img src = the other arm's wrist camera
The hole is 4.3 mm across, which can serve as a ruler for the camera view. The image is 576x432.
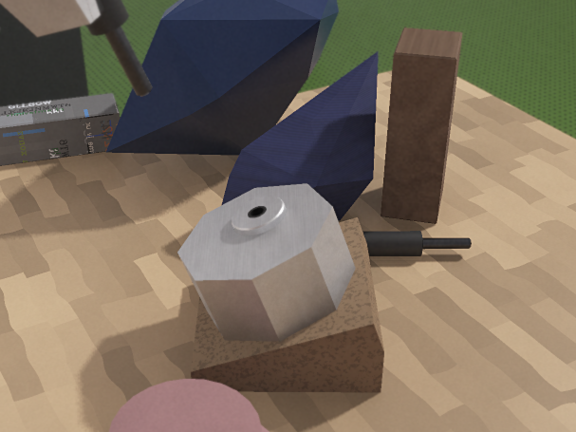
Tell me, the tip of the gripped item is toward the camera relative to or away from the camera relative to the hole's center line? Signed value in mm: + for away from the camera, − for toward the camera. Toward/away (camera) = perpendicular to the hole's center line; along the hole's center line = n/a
-38

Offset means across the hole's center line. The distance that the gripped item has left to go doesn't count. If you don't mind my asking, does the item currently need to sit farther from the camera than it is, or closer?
farther

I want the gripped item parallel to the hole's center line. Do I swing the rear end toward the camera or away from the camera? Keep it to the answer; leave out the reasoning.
away

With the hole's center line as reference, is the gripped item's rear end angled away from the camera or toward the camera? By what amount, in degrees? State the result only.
toward, 5 deg
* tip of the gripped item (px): (145, 92)
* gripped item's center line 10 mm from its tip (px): (125, 55)
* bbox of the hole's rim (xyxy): [250, 207, 263, 216]
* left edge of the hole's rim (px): (250, 214)
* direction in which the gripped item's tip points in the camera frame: [0.36, 0.73, 0.58]
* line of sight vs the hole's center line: 60 deg
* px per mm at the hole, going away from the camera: 1.6
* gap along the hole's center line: 62 mm
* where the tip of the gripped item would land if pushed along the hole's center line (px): (241, 297)
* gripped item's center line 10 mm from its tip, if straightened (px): (126, 53)
